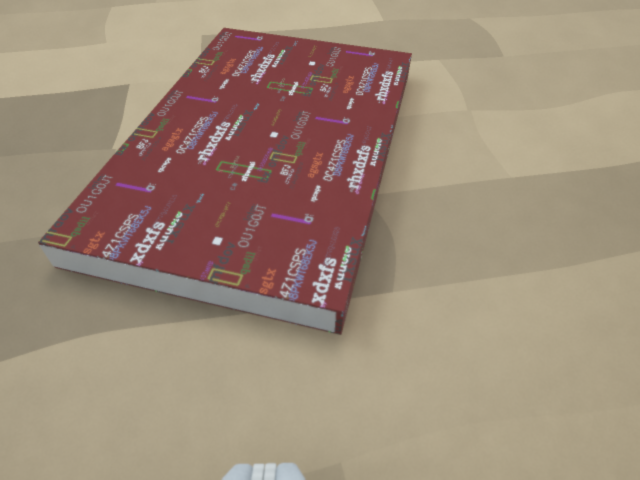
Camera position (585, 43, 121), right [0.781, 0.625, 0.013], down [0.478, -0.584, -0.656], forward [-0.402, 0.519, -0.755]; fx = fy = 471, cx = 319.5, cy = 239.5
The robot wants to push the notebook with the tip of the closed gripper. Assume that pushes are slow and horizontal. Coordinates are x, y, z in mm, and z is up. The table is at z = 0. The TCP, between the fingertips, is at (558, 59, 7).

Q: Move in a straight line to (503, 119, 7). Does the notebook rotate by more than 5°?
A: No
